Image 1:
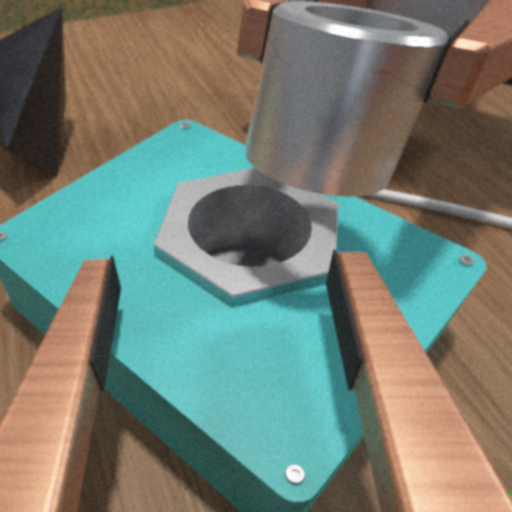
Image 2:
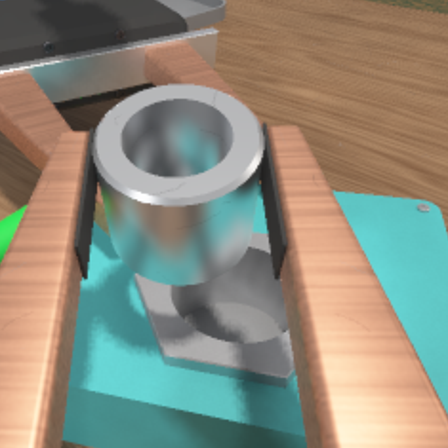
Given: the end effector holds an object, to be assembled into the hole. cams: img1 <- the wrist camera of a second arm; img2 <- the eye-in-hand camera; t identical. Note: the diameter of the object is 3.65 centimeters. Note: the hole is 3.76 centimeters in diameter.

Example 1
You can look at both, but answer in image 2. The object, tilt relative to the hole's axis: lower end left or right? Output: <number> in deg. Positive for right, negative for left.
0.0
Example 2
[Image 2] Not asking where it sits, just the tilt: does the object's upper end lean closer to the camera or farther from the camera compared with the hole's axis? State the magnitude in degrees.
closer, 13.5 degrees
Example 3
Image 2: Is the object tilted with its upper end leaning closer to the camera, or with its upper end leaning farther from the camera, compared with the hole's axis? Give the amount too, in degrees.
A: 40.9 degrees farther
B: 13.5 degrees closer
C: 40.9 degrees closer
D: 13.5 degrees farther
B
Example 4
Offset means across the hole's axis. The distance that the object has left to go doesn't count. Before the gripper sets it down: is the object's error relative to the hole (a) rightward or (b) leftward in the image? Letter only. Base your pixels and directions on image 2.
b
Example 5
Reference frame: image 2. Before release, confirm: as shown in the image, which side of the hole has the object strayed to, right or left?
Left
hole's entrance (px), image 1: (249, 222)
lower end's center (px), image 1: (315, 162)
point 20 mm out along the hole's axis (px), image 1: (255, 165)
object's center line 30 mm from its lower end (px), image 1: (358, 25)
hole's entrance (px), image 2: (236, 289)
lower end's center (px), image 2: (180, 223)
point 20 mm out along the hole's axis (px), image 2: (240, 236)
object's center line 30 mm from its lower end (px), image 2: (176, 140)
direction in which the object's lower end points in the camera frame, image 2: [0.10, 0.63, 0.77]
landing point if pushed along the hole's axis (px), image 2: (181, 291)
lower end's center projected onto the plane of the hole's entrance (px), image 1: (298, 238)
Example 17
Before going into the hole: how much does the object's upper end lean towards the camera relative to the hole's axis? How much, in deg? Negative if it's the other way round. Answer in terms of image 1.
-12.5
